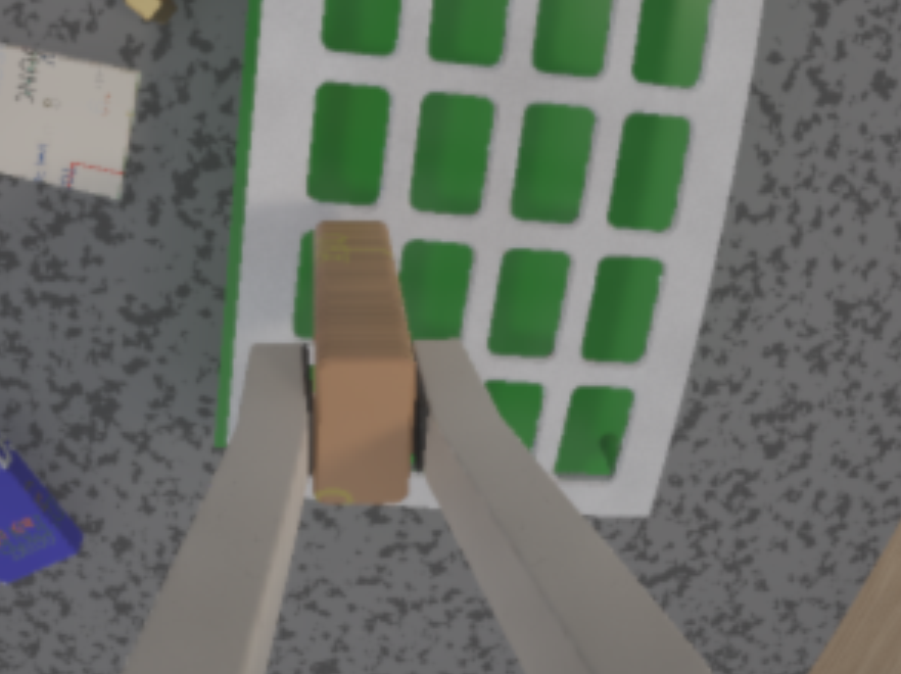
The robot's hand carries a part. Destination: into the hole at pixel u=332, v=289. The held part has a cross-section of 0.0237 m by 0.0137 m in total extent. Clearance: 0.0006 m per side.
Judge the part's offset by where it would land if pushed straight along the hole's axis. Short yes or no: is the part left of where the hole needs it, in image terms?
No

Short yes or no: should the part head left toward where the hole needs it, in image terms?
Yes

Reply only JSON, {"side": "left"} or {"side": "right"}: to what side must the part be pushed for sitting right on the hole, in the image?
{"side": "left"}

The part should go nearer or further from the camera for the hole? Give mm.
Further, 9.1 mm.

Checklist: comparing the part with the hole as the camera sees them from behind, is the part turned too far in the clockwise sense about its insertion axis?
No

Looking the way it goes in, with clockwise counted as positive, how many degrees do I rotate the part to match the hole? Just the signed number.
+5.1
